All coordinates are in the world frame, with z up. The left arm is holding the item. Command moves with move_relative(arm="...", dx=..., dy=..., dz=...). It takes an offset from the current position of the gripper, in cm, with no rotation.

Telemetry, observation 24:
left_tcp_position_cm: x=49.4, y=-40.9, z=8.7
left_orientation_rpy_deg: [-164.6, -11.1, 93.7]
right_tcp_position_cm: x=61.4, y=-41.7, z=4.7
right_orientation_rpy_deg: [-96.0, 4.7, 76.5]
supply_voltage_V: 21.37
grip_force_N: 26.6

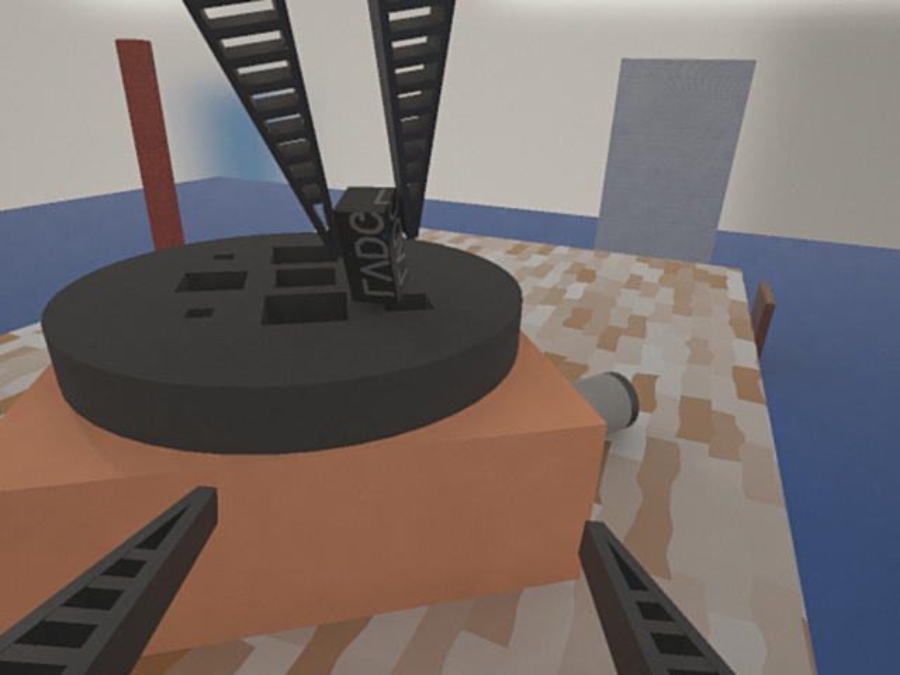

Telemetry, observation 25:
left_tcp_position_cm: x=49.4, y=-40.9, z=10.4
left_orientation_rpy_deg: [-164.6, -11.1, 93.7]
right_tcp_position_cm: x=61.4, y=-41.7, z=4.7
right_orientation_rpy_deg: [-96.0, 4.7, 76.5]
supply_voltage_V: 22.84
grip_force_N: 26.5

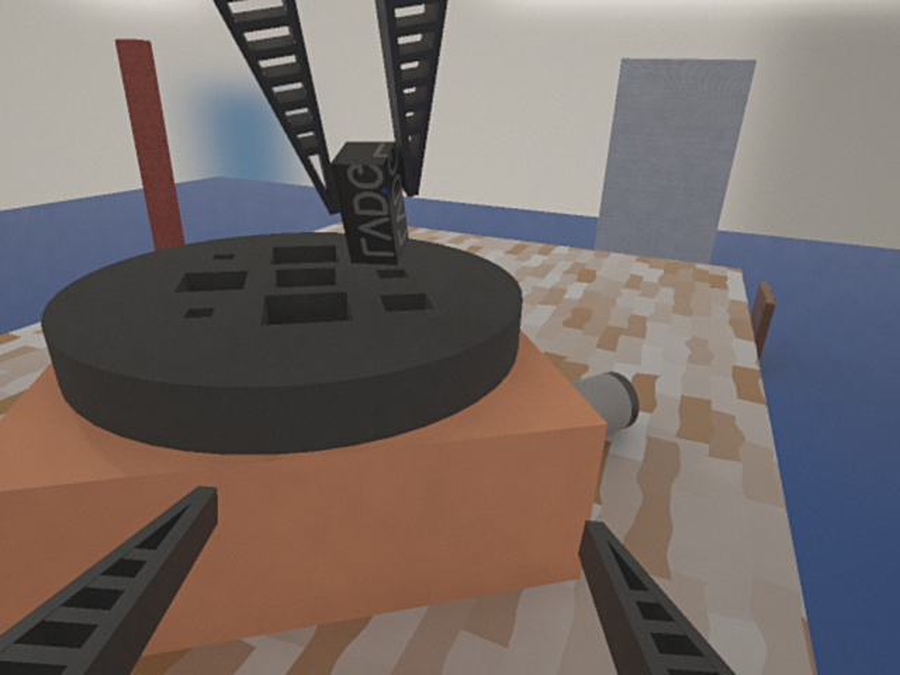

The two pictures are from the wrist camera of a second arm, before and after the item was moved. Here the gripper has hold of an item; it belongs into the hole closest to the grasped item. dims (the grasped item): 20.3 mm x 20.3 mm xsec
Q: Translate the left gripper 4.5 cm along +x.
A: move_relative(arm="left", dx=4.5, dy=0.0, dz=0.0)
